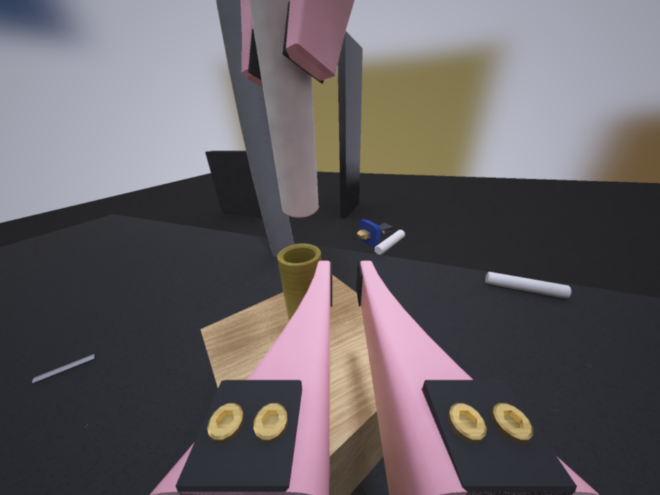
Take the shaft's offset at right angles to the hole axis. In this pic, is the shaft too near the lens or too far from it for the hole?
Too near
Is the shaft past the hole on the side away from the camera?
No
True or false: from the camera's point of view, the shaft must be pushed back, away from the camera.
True
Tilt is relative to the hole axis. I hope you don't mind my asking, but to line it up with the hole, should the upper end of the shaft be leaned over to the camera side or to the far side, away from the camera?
Far side
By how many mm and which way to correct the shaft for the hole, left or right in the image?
3.5 mm left
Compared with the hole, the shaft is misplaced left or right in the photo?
Right
